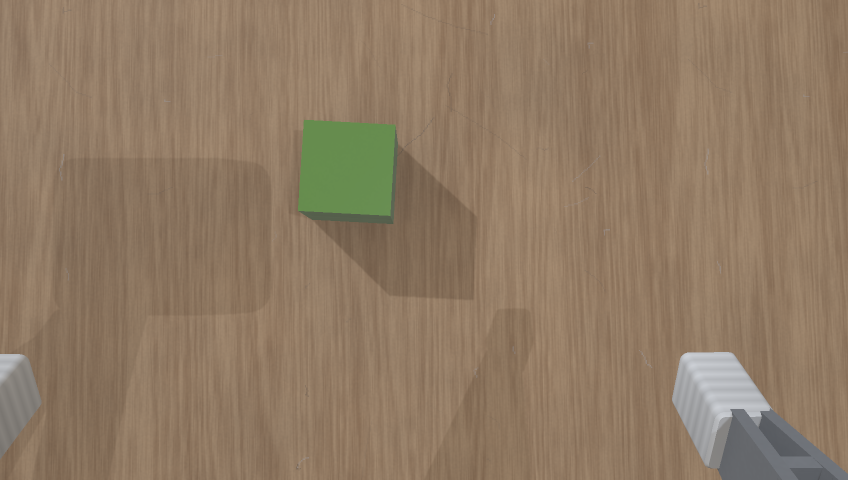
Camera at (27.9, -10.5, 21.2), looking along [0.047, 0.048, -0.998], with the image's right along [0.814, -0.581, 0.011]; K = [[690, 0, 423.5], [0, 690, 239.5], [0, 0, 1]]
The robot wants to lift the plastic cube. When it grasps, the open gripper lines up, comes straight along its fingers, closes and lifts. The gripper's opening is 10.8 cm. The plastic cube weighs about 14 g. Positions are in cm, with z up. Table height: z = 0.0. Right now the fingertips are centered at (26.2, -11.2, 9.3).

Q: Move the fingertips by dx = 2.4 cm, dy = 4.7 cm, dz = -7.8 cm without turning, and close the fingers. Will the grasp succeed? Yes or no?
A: Yes

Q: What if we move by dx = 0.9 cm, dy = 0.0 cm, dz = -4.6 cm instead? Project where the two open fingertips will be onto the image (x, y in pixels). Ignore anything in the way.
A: (176, 330) and (633, 329)
